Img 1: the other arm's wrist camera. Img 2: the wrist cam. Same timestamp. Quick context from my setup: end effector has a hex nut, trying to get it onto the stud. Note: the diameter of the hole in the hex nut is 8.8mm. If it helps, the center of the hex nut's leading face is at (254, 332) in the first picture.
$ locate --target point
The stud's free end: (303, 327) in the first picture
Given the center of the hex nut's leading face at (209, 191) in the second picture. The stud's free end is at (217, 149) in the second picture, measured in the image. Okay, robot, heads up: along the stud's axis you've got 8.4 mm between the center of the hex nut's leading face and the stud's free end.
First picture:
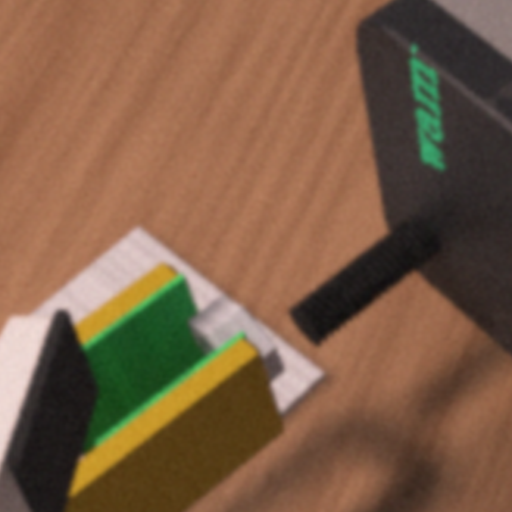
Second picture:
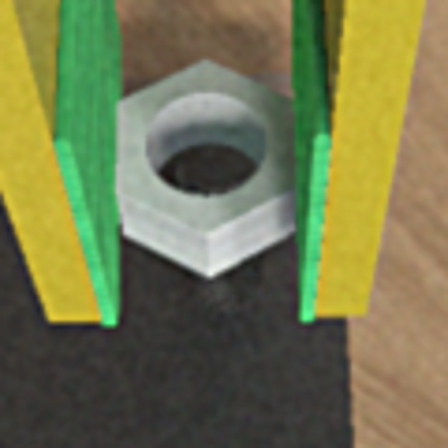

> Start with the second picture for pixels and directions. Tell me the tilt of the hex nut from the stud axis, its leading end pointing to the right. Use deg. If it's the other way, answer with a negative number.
0

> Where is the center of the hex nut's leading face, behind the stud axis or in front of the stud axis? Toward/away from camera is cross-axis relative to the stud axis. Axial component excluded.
in front

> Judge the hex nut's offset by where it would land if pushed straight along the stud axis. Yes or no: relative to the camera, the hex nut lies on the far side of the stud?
No

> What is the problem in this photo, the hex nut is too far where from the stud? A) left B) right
A

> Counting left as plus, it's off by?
1 mm

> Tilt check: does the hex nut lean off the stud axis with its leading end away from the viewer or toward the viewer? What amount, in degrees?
2° toward
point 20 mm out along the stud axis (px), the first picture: (204, 404)
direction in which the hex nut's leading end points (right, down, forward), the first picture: [0.71, -0.64, 0.29]
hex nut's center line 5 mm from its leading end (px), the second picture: (207, 157)
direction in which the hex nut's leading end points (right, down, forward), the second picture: [0.00, 0.43, 0.90]
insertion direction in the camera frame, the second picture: [0.00, 0.40, 0.92]
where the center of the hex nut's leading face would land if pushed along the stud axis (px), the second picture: (212, 240)
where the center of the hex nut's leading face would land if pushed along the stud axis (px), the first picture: (297, 299)

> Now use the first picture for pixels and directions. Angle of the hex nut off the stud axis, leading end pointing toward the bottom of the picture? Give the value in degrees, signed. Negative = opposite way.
-1

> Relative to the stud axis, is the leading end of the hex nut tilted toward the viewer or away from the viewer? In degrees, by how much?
2° toward
